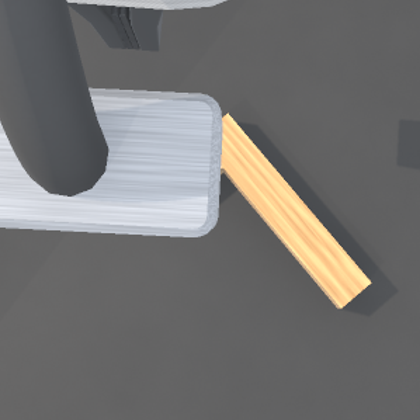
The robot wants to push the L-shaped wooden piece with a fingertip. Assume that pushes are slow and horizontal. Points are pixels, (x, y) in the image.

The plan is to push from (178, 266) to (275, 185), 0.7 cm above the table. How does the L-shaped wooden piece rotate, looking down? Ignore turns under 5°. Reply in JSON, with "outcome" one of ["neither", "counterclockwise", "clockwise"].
{"outcome": "neither"}
